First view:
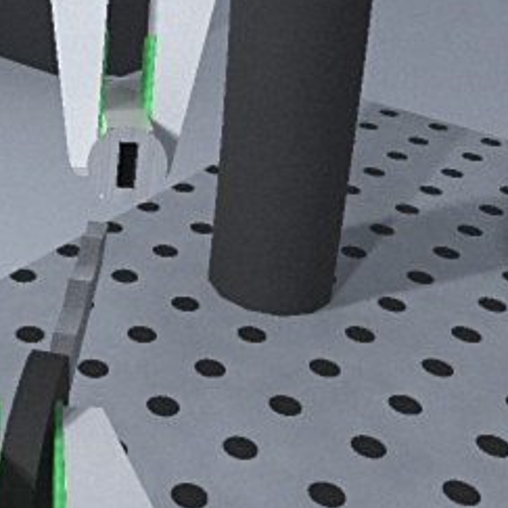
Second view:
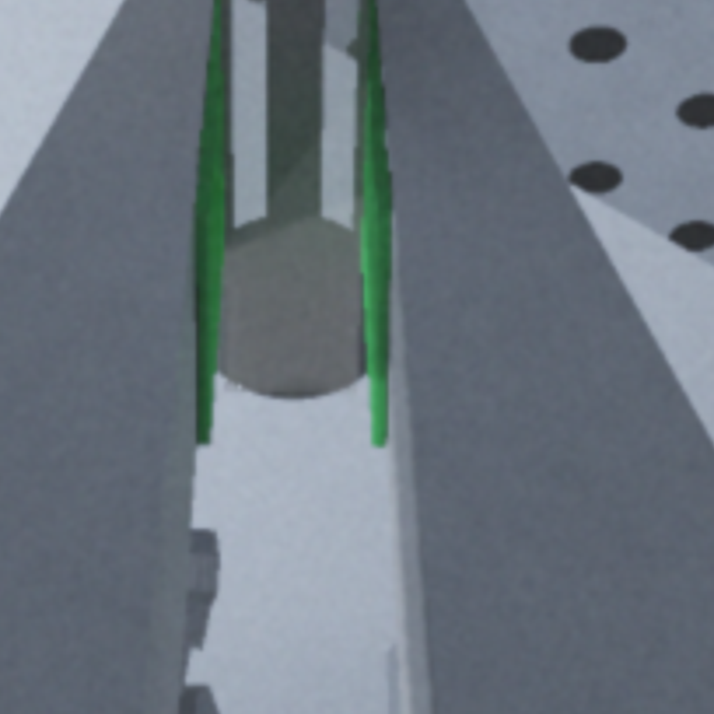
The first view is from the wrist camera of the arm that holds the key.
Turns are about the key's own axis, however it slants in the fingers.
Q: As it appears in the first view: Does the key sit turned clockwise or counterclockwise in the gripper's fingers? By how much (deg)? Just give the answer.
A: Clockwise, 0.6 degrees
